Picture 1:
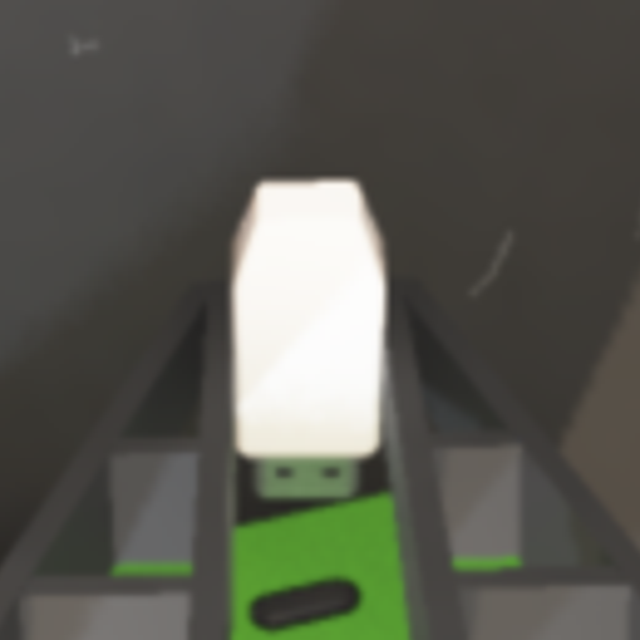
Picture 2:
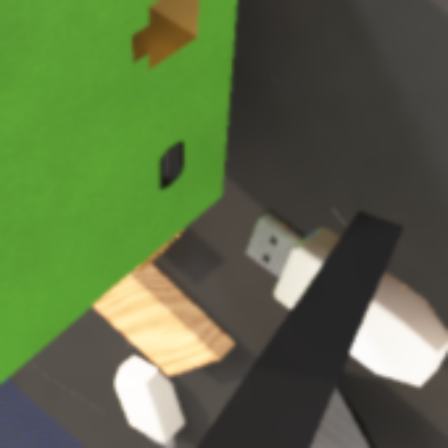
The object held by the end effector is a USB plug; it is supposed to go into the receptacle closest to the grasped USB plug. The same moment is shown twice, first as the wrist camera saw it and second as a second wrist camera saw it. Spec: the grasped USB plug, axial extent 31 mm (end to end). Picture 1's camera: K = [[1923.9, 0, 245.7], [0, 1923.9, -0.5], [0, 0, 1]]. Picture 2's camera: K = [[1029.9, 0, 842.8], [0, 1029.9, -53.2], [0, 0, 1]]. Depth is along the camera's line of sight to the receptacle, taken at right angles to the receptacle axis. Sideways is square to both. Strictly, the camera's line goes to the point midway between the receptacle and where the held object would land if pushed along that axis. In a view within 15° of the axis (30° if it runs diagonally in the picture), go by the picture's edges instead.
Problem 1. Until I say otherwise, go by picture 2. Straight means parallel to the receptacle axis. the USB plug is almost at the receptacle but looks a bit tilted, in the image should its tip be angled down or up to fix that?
its tip should be angled down.
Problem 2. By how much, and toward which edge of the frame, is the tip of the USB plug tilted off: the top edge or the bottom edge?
3.0° toward the top edge
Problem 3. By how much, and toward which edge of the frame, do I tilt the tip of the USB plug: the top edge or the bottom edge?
3.0° toward the bottom edge
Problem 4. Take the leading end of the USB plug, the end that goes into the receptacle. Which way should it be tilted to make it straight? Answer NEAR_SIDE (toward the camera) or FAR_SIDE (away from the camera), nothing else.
NEAR_SIDE
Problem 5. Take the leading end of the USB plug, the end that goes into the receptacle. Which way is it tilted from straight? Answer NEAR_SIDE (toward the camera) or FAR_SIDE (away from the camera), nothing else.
FAR_SIDE
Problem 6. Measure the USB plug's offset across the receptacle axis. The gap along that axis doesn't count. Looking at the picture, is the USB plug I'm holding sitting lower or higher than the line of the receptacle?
lower
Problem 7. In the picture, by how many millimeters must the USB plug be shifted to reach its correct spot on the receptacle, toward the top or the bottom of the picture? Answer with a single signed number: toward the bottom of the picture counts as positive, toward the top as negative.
-0.9 mm
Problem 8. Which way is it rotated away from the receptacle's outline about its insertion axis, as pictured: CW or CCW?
CW
